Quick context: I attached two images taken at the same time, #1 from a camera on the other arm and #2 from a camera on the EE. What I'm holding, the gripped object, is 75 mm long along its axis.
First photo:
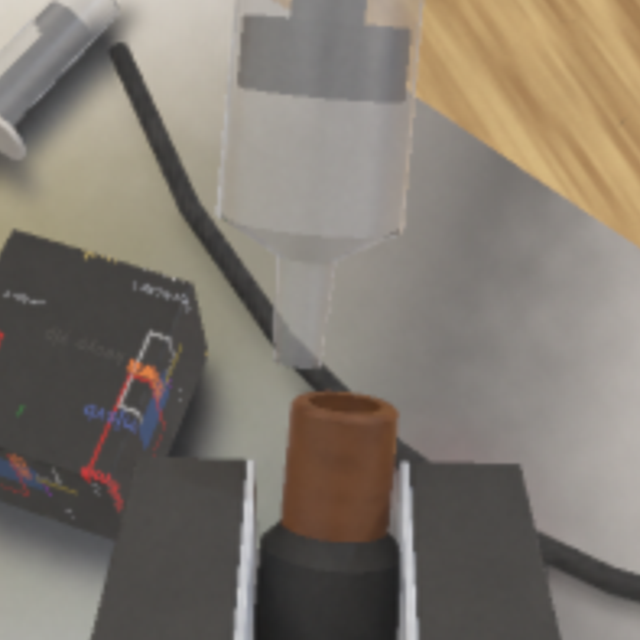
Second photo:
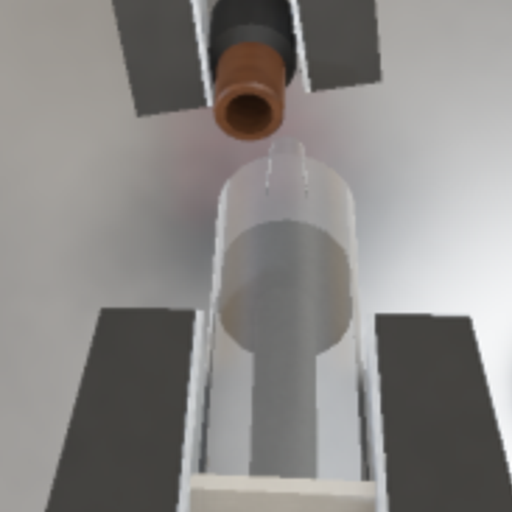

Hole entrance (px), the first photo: [345, 403]
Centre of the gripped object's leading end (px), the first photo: [297, 362]
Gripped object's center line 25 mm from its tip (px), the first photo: [323, 63]
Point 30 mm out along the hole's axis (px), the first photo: [378, 32]
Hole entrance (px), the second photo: [248, 114]
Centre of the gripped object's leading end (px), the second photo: [286, 149]
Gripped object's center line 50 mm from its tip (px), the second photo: [283, 473]
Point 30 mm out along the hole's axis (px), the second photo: [240, 278]
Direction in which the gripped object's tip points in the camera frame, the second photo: [0.05, -0.45, 0.89]
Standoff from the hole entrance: 2 mm
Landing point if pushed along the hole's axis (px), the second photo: [287, 139]
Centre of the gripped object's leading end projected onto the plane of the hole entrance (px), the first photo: [295, 386]

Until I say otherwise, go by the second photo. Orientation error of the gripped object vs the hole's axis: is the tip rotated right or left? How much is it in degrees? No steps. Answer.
0°

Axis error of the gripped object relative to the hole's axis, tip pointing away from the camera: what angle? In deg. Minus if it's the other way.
0

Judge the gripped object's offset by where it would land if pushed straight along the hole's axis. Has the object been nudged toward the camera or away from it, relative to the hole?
Away from it

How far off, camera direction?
4 mm too far from the camera.

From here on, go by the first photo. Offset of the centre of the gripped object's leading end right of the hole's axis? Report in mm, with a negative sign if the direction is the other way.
-4
